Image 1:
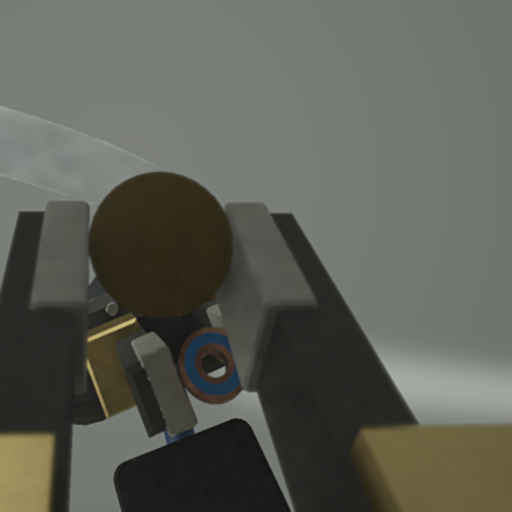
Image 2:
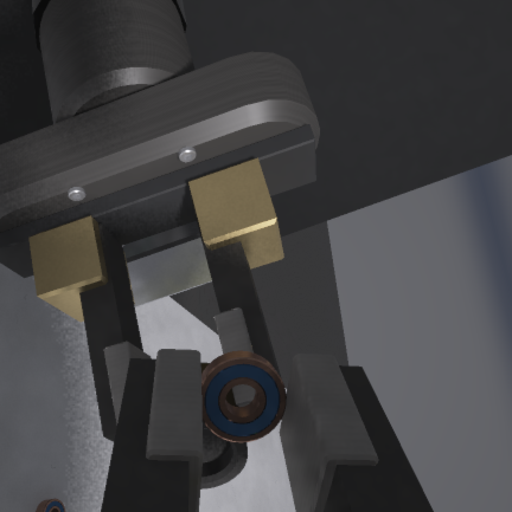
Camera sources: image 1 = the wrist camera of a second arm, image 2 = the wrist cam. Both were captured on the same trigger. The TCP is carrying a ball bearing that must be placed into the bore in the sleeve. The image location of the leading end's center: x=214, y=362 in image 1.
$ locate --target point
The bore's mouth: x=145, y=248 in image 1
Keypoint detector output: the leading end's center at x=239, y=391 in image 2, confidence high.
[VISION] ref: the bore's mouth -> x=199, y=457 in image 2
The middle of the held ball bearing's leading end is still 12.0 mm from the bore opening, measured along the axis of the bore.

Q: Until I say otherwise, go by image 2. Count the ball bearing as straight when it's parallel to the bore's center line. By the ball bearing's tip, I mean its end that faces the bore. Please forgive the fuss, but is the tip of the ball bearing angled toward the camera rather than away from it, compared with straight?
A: No

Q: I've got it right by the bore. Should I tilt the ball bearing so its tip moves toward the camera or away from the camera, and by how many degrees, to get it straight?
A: Tip toward the camera, 22.4°

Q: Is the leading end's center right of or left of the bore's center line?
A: Right

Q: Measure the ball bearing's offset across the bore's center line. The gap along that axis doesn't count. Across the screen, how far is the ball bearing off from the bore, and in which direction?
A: 9.6 mm to the right

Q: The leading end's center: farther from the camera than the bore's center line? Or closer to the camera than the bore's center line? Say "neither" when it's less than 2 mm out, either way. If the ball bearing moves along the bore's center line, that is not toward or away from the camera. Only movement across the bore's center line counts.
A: Closer
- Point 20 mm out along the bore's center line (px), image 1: x=137, y=250
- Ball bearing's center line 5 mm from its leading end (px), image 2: x=241, y=399
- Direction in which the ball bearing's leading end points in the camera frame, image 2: [-0.03, -0.17, 0.98]
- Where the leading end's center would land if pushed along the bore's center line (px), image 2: x=235, y=357
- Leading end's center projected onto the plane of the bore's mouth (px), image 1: x=228, y=374

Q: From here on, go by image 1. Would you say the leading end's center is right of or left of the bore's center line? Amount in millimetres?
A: Right, 17.2 mm

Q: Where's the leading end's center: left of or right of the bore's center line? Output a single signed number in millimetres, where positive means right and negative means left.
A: 17.2

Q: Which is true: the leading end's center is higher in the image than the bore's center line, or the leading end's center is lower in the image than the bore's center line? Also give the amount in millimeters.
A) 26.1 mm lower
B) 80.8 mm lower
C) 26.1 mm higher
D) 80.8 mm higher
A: A

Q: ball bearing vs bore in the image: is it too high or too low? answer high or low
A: low

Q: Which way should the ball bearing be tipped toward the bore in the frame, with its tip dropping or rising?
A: dropping

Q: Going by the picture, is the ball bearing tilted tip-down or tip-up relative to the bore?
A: tip-up
